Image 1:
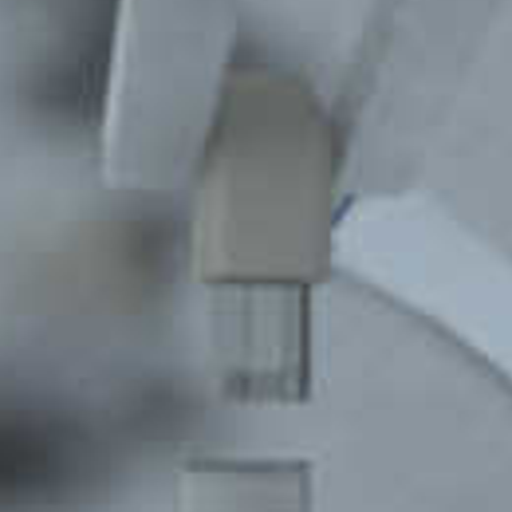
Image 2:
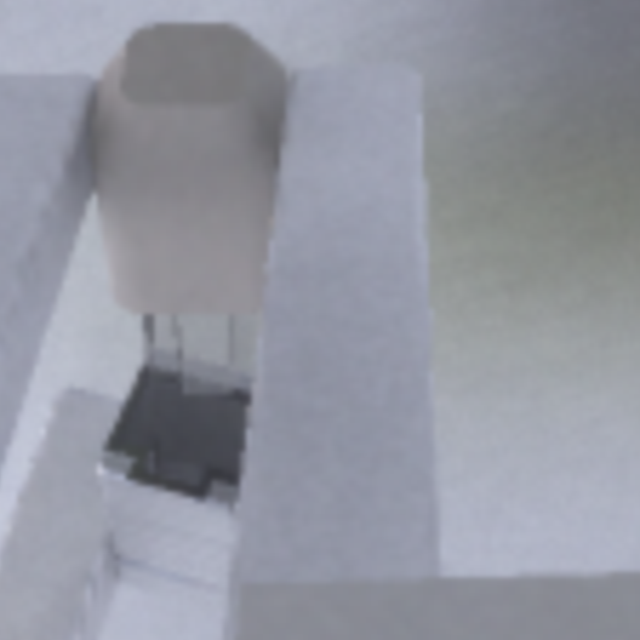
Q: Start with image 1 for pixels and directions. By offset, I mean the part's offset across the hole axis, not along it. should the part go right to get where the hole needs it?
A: no
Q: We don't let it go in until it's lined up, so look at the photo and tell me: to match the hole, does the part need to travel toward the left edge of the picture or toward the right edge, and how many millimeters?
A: Toward the left edge, 1.3 mm
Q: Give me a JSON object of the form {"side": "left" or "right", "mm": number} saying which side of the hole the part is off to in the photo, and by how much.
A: {"side": "right", "mm": 1.3}
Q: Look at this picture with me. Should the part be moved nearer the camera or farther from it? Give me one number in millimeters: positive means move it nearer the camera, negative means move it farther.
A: +4.4 mm
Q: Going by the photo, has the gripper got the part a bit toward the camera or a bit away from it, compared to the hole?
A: A bit away from the camera, 4.4 mm.
